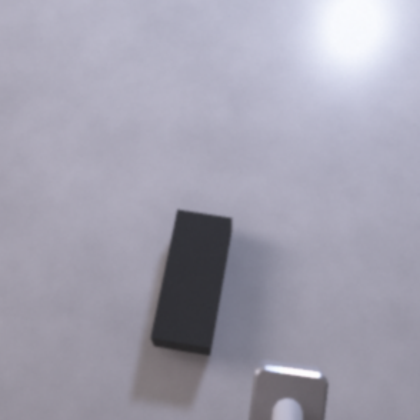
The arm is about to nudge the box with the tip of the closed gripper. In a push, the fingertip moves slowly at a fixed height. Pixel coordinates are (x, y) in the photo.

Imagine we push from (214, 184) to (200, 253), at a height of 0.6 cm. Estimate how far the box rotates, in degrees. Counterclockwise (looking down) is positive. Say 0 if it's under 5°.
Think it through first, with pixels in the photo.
In the photo, it goes mostly down.
The center of mass is at (193, 281).
The push's line passes through the center of mass.
Pushing down, through the center of mass, slides it with almost no turn.
Answer: 0
